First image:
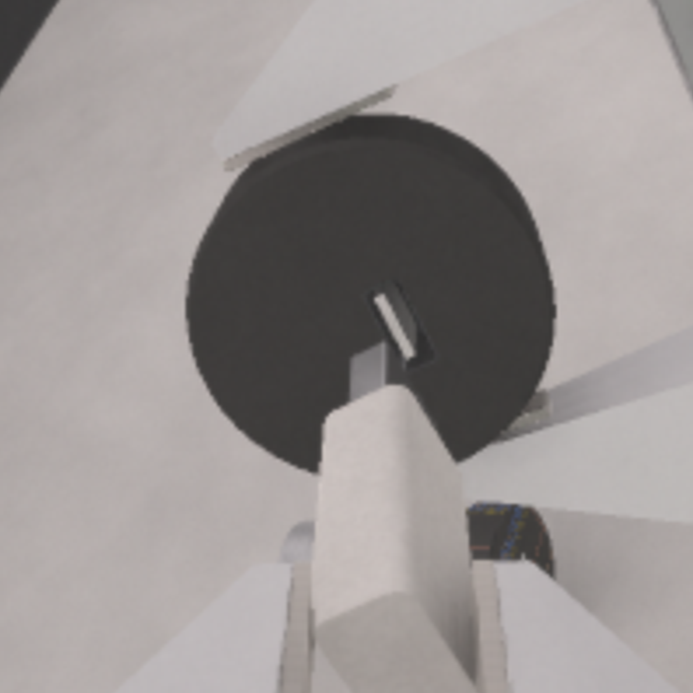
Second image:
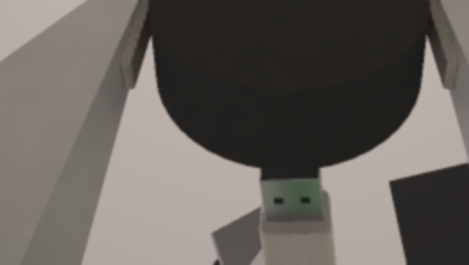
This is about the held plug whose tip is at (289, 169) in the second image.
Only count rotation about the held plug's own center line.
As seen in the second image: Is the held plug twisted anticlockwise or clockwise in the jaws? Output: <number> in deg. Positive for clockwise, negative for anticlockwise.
28

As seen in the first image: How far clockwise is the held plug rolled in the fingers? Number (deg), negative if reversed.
-28

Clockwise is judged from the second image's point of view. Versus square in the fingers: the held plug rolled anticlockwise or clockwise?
clockwise
